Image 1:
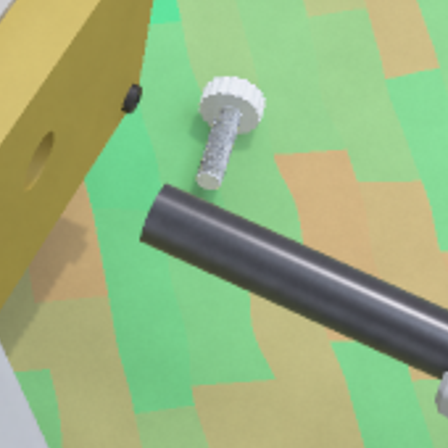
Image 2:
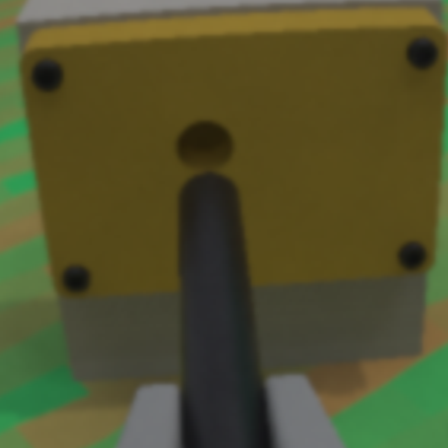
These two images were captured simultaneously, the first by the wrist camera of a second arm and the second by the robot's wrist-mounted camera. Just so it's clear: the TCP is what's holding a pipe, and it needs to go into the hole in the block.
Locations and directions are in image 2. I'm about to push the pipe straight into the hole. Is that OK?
Yes. It's lined up and straight, so slide it straight in.

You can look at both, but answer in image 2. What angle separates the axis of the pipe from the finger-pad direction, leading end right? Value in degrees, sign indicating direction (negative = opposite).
0
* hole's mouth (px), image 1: (39, 160)
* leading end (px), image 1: (154, 212)
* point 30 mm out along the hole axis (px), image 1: (193, 231)
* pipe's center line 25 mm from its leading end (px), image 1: (287, 273)
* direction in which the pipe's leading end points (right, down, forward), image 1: [-0.88, -0.40, 0.26]
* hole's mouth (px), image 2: (204, 147)
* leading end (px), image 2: (209, 199)
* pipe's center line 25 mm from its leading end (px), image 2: (214, 274)
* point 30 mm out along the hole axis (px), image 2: (209, 220)
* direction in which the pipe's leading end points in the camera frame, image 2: [-0.10, -0.54, 0.84]
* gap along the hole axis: 22 mm
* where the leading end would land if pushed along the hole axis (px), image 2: (205, 147)
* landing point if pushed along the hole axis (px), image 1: (39, 160)

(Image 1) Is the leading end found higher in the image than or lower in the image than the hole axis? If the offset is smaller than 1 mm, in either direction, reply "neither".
neither
